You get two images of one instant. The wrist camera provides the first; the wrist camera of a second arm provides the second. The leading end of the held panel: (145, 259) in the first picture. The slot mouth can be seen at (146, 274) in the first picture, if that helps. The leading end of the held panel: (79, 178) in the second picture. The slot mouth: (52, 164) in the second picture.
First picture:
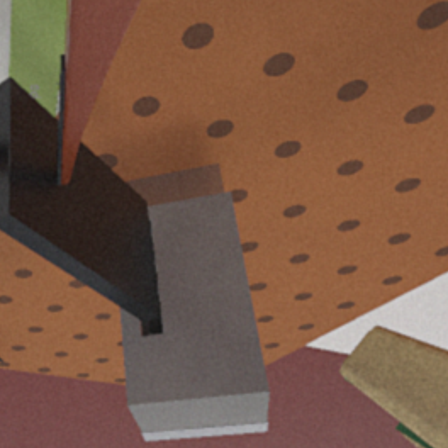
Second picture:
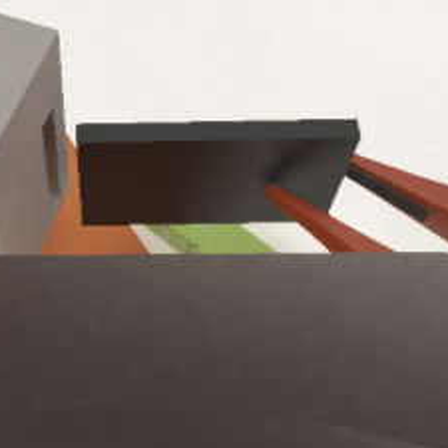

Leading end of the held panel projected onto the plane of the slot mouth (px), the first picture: (149, 272)
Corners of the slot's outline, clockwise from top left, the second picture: (53, 107), (60, 195), (52, 214), (42, 127)
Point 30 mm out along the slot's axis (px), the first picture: (133, 230)

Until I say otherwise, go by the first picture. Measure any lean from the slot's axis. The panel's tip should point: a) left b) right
a
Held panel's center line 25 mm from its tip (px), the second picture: (164, 177)

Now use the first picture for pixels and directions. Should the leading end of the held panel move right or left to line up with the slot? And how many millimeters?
1.3 mm left

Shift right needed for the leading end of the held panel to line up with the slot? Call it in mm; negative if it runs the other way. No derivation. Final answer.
-1.3
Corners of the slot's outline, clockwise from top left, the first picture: (131, 222), (150, 218), (163, 333), (142, 335)
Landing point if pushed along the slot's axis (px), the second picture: (51, 169)
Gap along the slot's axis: 8.9 mm
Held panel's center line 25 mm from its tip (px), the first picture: (106, 229)
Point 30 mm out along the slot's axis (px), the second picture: (148, 195)
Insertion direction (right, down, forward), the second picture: [-0.93, -0.30, 0.21]

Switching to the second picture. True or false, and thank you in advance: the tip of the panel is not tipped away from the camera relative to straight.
True

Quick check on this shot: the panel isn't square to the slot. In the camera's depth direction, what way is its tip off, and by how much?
Toward the camera, 11°
